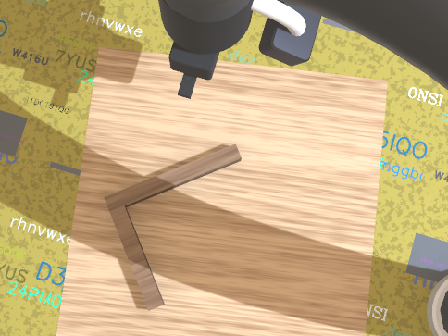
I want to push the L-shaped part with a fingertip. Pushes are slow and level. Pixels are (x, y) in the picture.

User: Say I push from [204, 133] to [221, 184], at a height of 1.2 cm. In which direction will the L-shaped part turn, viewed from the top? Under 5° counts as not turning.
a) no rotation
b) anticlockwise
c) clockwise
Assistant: c
